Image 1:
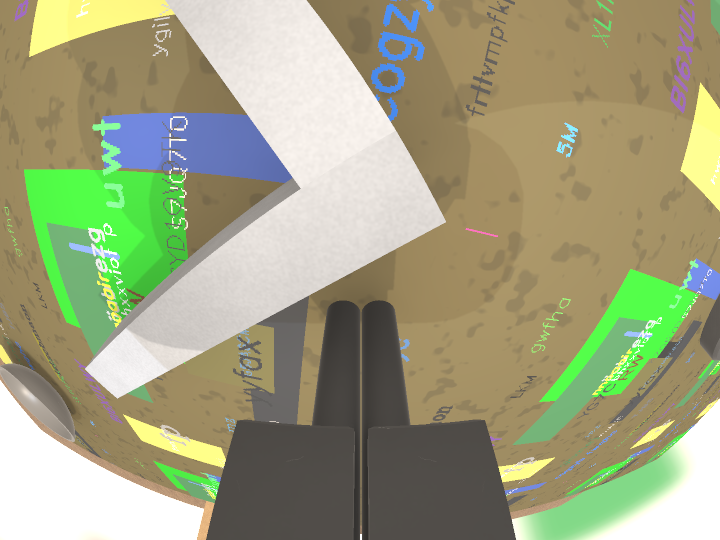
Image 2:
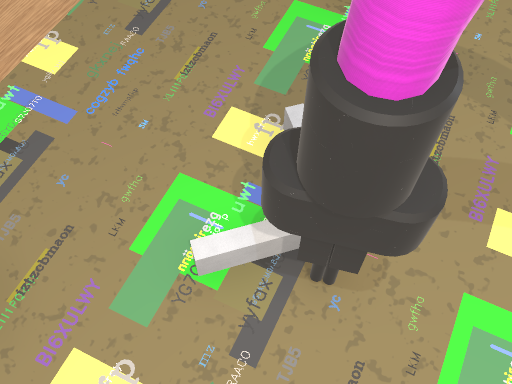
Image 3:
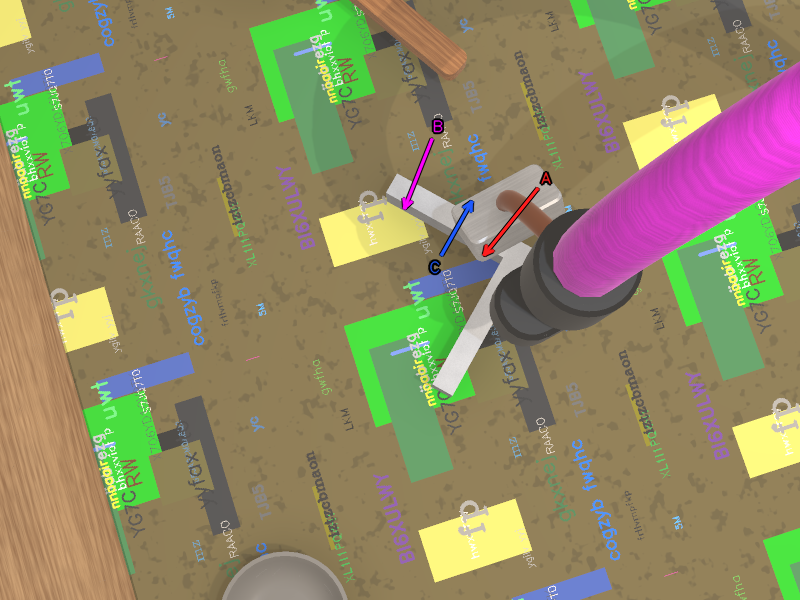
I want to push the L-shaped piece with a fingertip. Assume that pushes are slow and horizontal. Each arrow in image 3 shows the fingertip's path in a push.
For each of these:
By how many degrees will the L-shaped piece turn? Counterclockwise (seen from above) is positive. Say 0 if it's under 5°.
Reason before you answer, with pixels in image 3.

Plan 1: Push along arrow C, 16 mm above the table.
Center of mass: (467, 274)
Path: (441, 254) to (471, 202)
Looking along the push, its line passes 24 mm left of the center of mass.
Pushing on the left turns it clockwise.
Answer: -17
